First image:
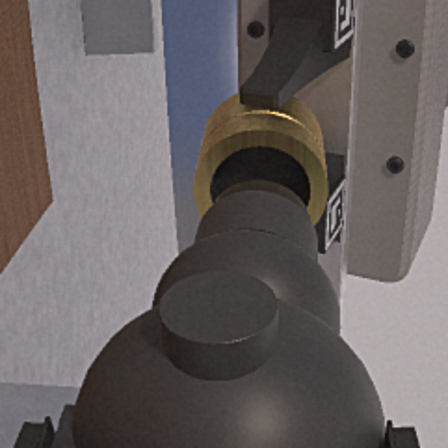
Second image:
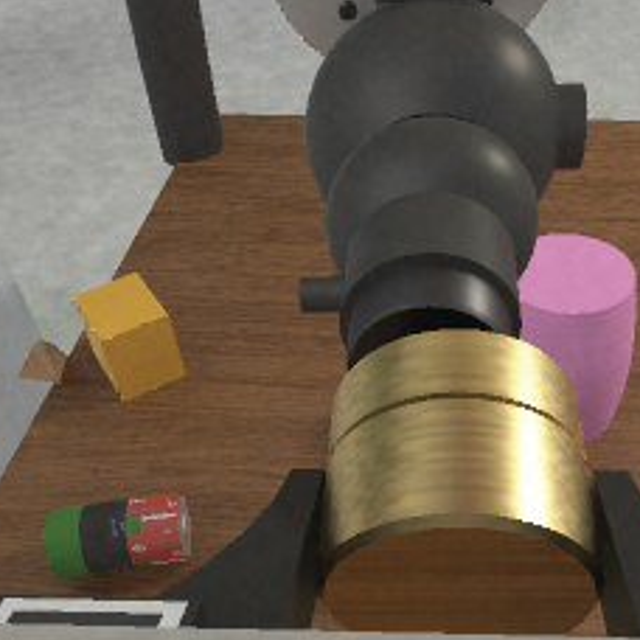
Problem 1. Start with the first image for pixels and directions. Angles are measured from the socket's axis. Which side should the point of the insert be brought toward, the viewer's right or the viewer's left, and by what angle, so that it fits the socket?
The viewer's left, 3°
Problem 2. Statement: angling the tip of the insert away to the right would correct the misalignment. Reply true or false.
false
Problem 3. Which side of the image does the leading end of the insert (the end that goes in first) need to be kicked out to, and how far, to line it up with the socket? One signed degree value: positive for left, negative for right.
3°
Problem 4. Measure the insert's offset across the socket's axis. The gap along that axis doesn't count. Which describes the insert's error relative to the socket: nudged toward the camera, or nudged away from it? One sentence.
It's nudged away from the camera.
